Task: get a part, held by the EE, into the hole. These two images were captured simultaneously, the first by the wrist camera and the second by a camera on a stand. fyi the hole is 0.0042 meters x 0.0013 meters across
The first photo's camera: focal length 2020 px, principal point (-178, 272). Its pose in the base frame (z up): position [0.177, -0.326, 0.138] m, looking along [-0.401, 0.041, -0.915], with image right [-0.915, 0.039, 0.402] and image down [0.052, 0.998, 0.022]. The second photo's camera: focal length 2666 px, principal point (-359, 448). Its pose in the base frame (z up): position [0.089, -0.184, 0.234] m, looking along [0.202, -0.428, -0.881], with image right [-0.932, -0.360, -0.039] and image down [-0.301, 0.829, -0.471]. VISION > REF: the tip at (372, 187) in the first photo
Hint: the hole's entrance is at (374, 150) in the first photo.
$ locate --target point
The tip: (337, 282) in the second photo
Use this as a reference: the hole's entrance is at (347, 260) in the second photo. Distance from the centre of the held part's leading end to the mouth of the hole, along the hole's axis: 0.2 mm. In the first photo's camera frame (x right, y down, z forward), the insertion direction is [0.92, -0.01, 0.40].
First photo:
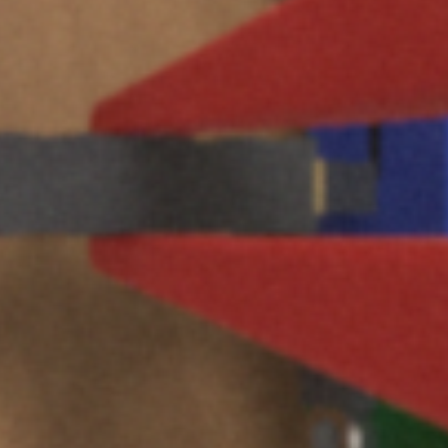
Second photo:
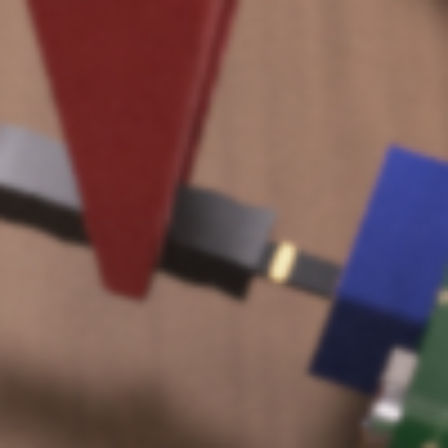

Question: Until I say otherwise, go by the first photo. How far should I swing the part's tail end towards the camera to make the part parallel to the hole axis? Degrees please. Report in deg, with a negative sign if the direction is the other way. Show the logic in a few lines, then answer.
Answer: If it were straight, the part would be seen about 51° from end-on
It's seen about 51° from end-on
Its tail end leans 51 - 51 = 0°
So: 0
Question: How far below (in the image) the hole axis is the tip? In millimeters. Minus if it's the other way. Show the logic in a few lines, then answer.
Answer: Tip at (372, 187), hole at (374, 150)
Gap along the axis ≈ 0.2 mm
Pushed straight in, it lands at (374, 187)
Its miss has a component of 37.4 px down in the image
Scale that way ≈ 14.04 px/mm
Offset = 37.4 / 14.04 = 2.7 mm
So: 2.7
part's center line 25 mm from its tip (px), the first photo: (65, 185)
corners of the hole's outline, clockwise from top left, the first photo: (369, 121), (380, 120), (380, 179), (368, 180)
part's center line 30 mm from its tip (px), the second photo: (28, 180)
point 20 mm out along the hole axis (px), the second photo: (140, 192)
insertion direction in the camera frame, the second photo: [0.92, 0.34, -0.22]
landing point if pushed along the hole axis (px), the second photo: (338, 283)
